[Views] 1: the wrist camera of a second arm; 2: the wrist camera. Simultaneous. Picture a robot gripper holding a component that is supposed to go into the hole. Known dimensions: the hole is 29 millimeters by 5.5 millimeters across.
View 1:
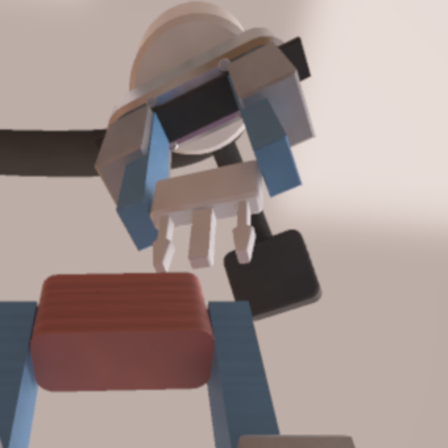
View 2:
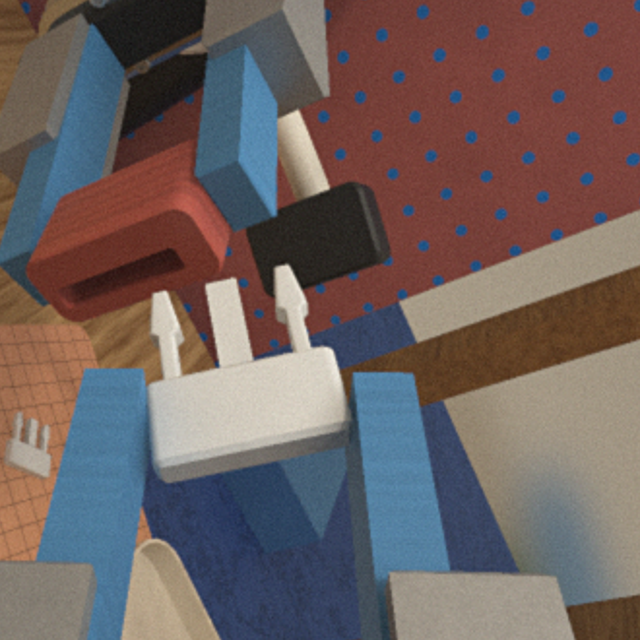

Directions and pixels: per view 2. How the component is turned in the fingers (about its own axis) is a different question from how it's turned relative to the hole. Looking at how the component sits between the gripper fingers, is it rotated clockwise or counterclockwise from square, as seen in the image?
Counterclockwise

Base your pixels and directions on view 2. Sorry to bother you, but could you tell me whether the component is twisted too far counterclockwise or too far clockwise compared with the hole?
Clockwise

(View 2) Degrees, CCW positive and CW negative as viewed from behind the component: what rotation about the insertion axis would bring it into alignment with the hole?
20°

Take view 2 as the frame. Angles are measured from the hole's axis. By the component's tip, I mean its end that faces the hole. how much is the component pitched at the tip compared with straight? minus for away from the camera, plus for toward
+5°

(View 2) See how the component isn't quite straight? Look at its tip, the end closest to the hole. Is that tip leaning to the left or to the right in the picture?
Left

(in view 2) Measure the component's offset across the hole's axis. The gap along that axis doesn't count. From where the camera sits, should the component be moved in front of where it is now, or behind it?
behind

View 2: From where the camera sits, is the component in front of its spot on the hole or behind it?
in front

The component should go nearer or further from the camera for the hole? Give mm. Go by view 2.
Further, 13.0 mm.

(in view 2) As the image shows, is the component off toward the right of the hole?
Yes

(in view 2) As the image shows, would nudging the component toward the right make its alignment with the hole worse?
Yes
